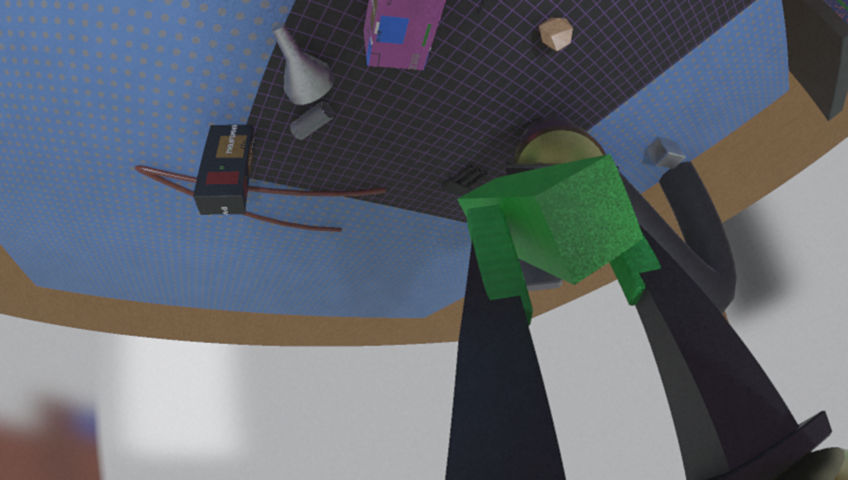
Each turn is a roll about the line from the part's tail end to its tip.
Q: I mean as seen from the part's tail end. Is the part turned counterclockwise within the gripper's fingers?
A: Yes

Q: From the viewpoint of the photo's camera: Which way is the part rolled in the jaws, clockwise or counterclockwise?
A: Counterclockwise

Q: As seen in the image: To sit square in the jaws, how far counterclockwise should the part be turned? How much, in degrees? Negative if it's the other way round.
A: -20
